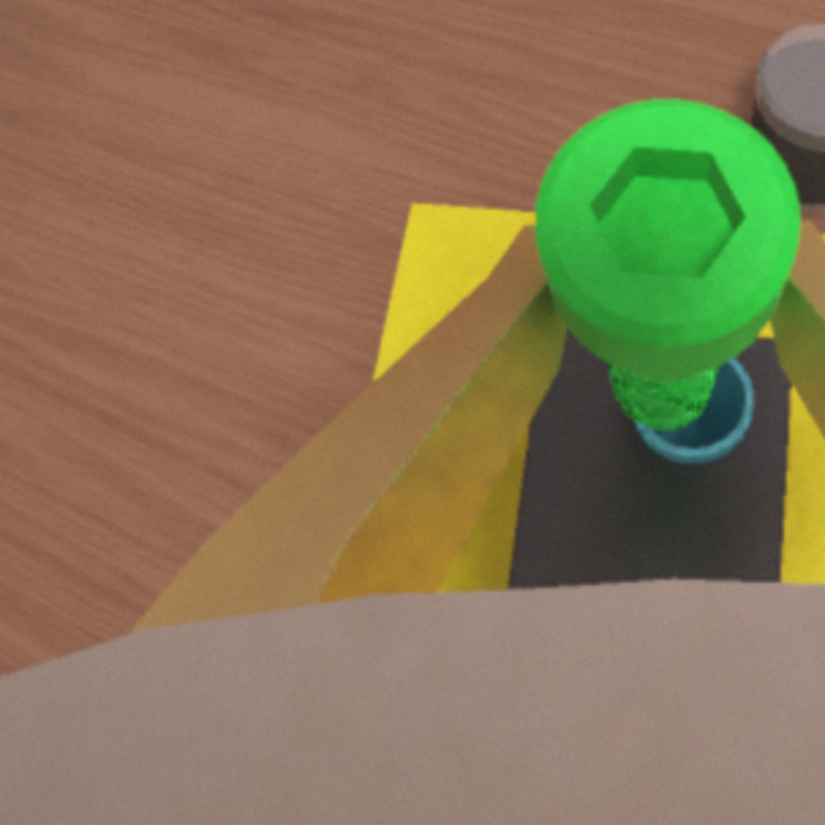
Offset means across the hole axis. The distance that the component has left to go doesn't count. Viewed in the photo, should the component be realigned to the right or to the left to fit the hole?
Right
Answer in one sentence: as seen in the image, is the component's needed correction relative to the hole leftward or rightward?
Its needed correction is rightward.
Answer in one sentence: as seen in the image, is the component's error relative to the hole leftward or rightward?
Its error is leftward.
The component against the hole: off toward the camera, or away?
away
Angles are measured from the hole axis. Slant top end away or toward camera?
away
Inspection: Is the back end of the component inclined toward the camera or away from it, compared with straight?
The back end is inclined 7° toward the camera.
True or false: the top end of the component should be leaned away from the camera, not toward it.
True
